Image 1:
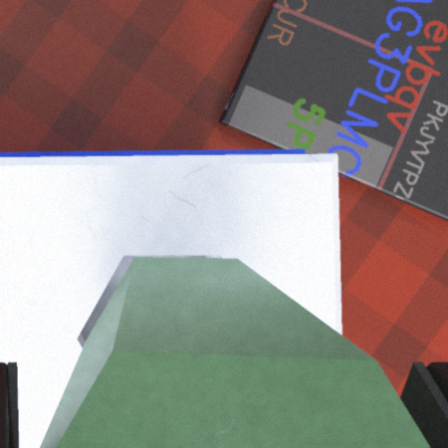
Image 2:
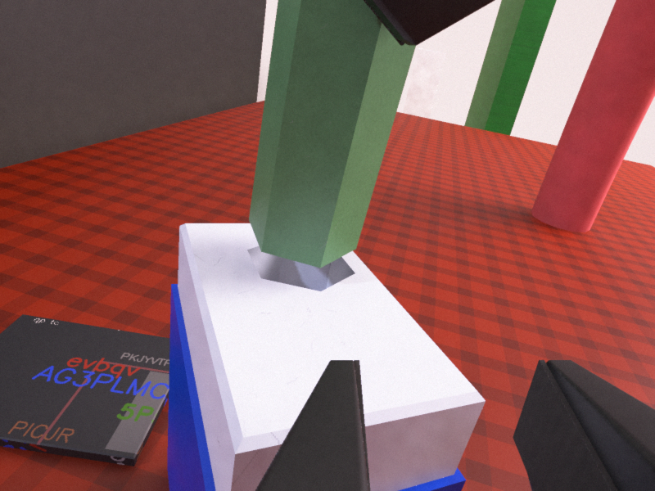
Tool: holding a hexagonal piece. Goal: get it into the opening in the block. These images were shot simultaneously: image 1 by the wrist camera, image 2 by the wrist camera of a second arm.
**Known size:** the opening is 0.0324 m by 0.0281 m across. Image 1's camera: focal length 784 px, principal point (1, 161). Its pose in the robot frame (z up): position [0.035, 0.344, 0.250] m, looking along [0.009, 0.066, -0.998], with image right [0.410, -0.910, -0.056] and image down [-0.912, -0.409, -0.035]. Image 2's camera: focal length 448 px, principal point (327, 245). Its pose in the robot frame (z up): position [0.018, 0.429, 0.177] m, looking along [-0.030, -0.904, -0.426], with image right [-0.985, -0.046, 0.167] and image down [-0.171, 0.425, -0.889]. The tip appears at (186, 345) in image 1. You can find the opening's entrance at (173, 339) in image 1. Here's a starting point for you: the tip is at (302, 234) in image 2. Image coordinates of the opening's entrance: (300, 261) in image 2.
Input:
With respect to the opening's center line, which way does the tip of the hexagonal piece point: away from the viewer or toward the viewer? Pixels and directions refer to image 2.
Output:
away
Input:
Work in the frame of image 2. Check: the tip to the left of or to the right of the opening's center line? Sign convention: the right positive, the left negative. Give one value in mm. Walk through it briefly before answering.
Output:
Tip at (302, 234), opening at (300, 261)
Gap along the axis ≈ 8.5 mm
Pushed straight in, it lands at (298, 260)
Its miss has a component of 3.1 px to the left
Scale that way ≈ 3.43 px/mm
Offset = 3.1 / 3.43 = 0.9 mm
Answer: -0.9
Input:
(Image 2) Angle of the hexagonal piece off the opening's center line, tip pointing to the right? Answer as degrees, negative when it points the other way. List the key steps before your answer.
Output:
Tip at (302, 234)
50 mm back along its center line: (341, 48)
If it were straight, that would be at (332, 44)
The difference has a component of 9.6 px to the right
At about 4.34 px/mm, that's 9.6 / 4.34 = 2.2 mm
Its tail end leans asin(2.2 / 50) = 3° that way, so its tip points to the left
Answer: -3
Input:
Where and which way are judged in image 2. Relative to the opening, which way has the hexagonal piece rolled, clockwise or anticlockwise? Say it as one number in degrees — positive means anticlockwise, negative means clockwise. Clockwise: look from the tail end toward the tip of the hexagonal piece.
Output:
0
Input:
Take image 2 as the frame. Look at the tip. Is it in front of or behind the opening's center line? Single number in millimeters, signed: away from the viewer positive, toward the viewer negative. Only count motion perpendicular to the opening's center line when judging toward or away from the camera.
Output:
+0.4
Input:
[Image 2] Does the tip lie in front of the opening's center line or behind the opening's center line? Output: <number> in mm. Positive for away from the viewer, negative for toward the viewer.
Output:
+0.4
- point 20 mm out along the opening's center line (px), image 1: (195, 365)
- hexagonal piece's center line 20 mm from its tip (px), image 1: (193, 373)
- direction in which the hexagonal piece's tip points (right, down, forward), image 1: [0.18, 0.04, 0.98]
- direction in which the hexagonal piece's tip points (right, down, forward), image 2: [-0.21, 0.82, 0.53]
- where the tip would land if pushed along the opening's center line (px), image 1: (177, 335)
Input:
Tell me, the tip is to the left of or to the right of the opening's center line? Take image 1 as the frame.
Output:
right
